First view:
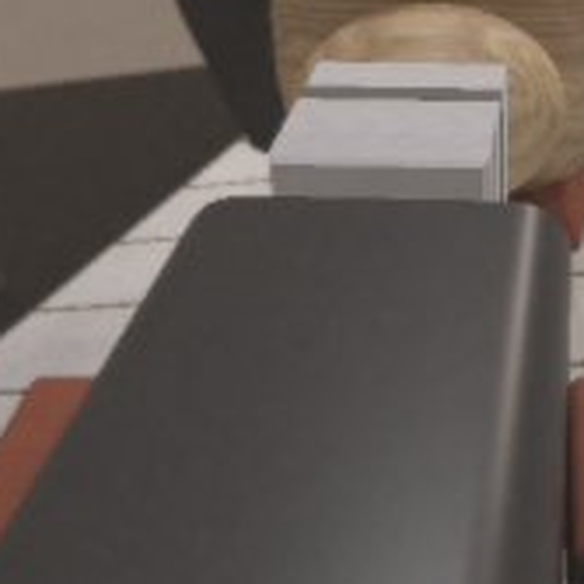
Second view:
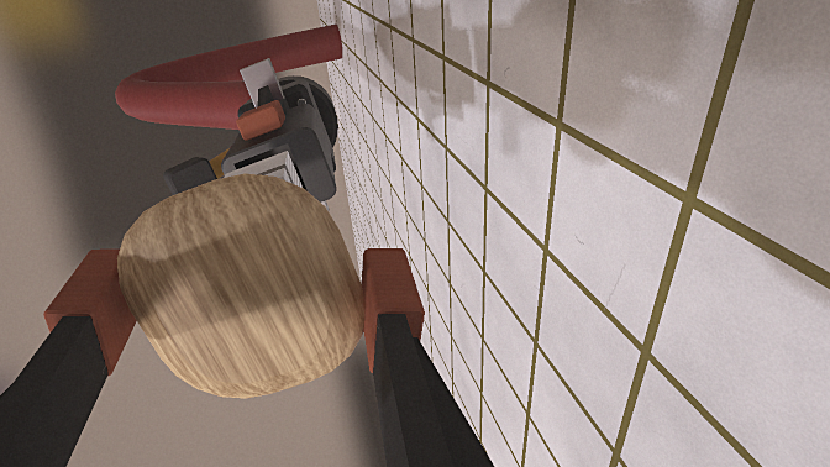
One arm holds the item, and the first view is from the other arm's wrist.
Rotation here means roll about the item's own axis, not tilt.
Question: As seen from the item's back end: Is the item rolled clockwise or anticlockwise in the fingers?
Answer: Anticlockwise

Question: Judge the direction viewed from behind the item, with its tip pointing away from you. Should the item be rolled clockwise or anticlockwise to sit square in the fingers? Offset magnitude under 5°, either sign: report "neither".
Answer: Clockwise
